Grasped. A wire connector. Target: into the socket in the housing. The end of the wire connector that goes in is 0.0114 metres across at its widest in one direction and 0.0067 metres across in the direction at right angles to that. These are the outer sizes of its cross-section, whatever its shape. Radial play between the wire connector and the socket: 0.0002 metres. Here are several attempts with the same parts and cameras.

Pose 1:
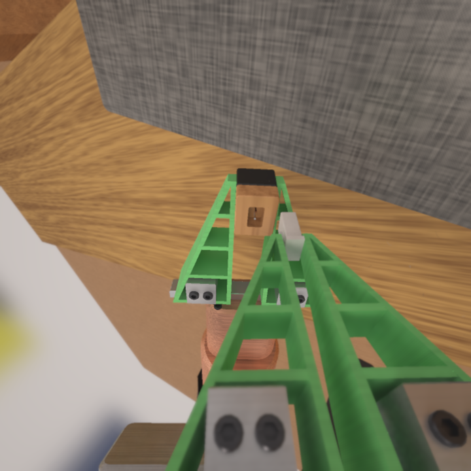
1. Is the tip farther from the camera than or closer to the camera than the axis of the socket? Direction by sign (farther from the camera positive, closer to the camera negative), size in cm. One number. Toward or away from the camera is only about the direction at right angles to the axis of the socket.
0.46

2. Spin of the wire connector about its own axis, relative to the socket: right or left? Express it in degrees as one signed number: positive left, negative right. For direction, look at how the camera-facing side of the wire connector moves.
3

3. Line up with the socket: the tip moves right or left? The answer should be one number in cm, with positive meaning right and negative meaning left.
-1.37

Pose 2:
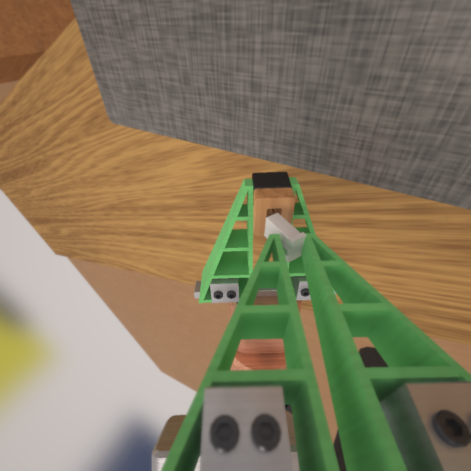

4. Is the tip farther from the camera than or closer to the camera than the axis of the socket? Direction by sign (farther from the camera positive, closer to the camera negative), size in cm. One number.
-0.40

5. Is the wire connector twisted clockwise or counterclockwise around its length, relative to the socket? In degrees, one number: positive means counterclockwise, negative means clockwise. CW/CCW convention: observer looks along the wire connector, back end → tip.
-1

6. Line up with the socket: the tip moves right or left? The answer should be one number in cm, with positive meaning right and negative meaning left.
0.18

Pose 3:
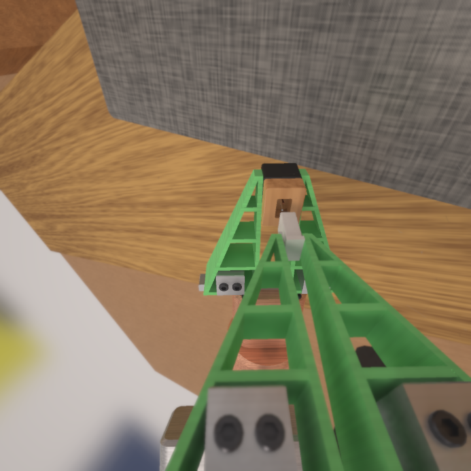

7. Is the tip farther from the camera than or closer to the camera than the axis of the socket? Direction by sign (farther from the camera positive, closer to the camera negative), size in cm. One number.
0.00

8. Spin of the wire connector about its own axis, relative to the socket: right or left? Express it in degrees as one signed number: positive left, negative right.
0

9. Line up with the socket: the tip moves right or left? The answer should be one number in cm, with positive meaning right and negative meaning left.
0.00

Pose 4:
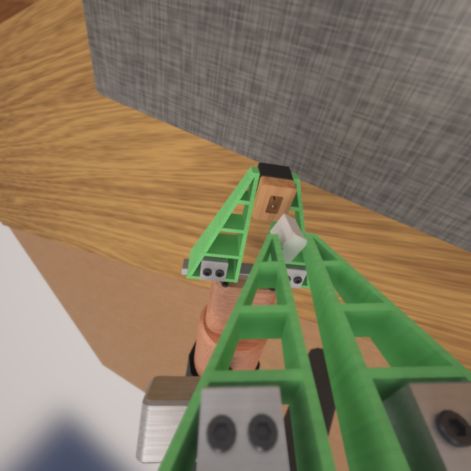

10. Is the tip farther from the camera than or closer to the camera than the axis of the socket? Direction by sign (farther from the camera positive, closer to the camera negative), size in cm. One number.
-0.54

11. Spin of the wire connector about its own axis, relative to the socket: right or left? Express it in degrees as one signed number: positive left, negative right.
-22

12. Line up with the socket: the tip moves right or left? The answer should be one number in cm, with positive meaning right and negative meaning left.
-0.19

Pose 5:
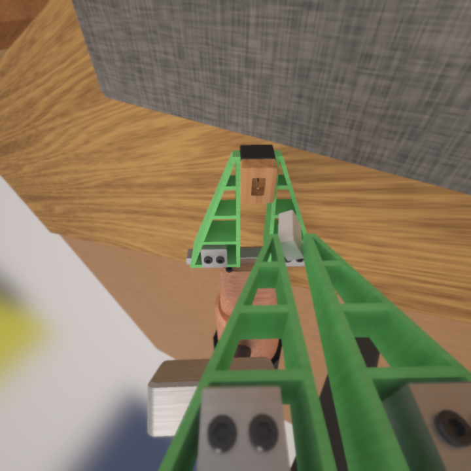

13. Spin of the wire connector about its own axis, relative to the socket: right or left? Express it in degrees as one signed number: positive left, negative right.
29

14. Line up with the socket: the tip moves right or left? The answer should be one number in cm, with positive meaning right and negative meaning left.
-1.24

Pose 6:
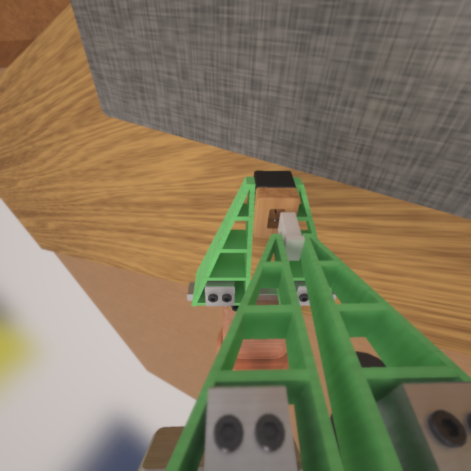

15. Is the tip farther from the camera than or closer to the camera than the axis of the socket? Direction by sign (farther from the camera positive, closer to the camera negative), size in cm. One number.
0.18

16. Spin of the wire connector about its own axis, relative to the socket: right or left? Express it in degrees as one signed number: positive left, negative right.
1

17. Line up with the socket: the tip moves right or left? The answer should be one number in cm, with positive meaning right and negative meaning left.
-0.44

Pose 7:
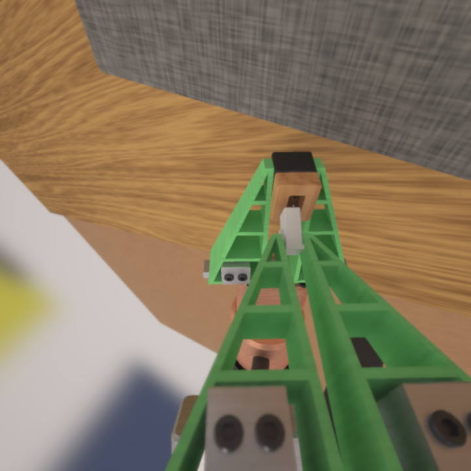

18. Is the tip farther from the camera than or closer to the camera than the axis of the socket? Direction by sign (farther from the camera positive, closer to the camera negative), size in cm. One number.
-0.14

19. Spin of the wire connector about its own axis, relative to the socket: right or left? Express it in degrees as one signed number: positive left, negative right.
0

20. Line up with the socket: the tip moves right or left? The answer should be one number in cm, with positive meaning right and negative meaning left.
0.28

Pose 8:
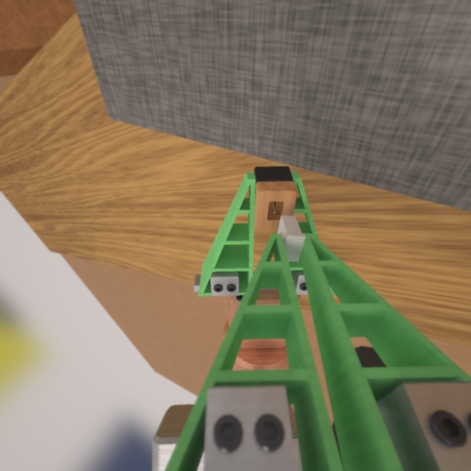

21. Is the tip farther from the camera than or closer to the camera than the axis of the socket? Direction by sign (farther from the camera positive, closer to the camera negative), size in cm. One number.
0.12

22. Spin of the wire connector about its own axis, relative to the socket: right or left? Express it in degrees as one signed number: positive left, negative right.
-5

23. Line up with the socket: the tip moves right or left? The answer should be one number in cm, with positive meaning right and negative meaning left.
-0.34
